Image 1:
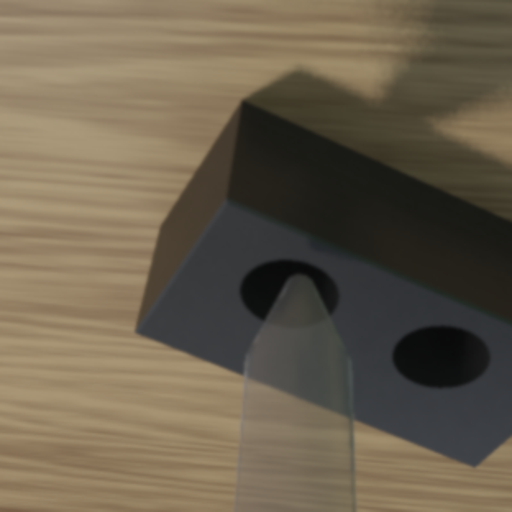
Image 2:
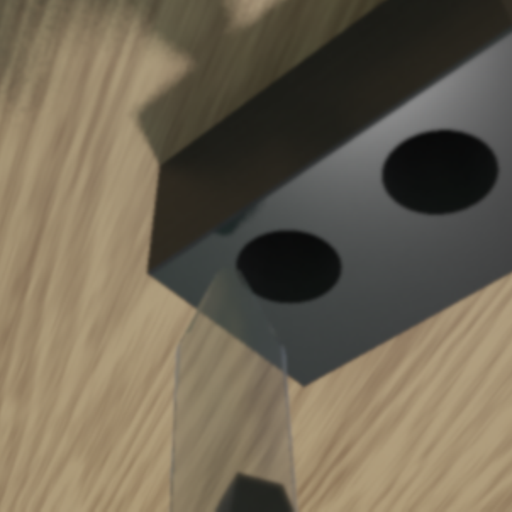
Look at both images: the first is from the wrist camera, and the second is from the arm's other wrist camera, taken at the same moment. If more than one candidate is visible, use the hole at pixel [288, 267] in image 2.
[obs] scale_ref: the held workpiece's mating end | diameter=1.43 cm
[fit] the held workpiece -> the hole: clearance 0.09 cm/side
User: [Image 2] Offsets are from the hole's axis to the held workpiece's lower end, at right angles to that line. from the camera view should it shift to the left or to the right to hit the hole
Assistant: to the right
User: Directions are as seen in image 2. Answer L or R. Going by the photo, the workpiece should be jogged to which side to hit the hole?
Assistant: R
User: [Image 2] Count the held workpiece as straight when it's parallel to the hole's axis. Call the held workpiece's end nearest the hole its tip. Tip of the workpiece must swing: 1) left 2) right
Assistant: 2
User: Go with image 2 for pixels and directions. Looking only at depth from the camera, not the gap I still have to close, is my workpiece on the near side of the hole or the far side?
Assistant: It's on the near side.
